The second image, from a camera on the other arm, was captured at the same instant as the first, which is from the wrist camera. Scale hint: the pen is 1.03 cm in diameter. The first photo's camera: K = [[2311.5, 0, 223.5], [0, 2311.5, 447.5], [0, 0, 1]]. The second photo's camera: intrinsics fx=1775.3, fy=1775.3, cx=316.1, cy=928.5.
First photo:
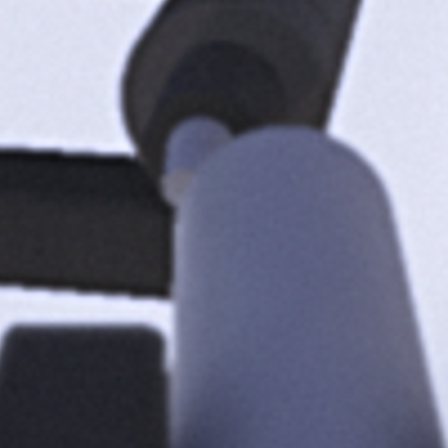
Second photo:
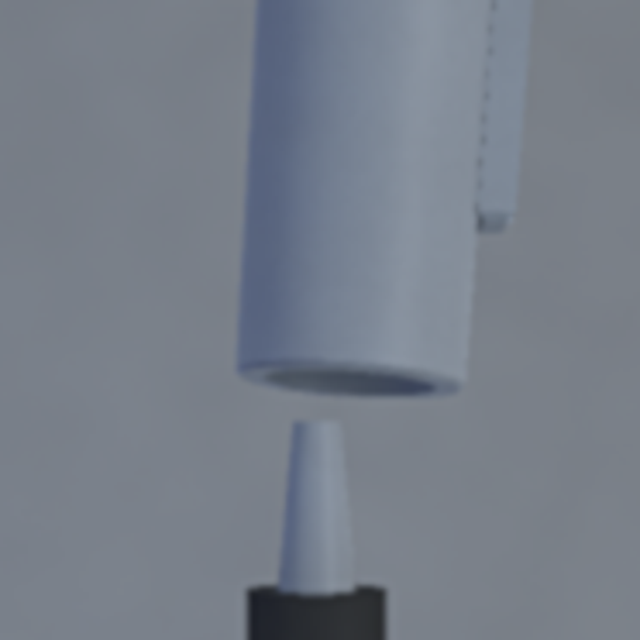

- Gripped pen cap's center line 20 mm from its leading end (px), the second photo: (370, 69)
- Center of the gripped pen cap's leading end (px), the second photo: (349, 383)
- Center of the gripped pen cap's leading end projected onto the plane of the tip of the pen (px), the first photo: (288, 222)
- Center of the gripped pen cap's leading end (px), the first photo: (285, 231)
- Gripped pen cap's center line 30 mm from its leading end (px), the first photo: (302, 408)
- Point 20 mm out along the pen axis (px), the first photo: (146, 272)
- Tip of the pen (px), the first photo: (184, 188)
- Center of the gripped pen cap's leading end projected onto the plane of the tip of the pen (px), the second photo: (349, 420)
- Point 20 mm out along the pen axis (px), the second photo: (316, 79)
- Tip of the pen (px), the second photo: (316, 420)
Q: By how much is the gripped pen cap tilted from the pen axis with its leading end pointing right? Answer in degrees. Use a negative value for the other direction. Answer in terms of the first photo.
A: -7.5
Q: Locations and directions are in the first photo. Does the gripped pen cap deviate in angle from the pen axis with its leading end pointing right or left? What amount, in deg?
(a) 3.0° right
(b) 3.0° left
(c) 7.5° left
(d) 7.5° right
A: c
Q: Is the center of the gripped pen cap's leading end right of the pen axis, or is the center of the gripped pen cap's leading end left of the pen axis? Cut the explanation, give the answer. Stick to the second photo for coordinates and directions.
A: Right
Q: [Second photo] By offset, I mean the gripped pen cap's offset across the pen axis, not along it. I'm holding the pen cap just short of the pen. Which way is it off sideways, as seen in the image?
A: Right.
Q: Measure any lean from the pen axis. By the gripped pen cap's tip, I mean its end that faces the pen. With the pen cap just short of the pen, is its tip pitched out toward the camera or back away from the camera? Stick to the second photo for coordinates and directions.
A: Out toward the camera
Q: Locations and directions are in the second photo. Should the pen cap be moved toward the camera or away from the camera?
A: toward the camera
